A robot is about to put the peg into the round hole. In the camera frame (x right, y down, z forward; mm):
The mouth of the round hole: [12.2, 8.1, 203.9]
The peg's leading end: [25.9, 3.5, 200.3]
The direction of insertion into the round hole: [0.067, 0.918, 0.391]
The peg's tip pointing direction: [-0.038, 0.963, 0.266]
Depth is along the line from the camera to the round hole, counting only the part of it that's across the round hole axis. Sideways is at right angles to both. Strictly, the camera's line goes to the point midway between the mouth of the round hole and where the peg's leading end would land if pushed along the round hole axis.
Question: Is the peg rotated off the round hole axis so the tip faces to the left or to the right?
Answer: left

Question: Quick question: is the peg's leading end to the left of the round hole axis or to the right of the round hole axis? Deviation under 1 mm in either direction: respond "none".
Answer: right

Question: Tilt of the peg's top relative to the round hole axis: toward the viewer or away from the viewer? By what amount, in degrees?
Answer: away, 8°

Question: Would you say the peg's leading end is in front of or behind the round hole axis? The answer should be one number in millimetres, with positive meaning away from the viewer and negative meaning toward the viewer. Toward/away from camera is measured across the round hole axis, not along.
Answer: -0.5
